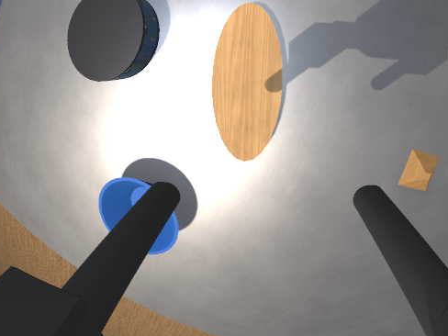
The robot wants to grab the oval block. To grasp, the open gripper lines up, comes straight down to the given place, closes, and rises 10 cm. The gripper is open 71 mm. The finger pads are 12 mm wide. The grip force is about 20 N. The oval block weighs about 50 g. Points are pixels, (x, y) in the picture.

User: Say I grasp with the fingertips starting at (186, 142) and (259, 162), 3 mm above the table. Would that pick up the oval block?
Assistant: No.
